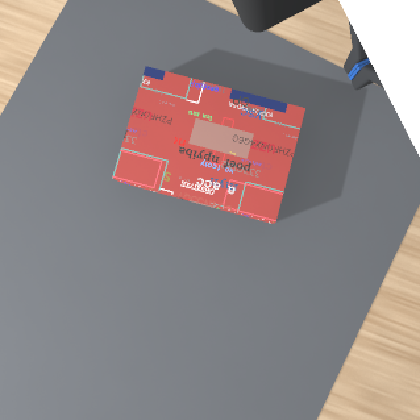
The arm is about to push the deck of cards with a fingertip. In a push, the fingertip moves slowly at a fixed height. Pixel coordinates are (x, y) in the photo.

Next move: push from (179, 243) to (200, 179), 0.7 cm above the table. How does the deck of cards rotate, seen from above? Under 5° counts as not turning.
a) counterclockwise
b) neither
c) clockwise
b
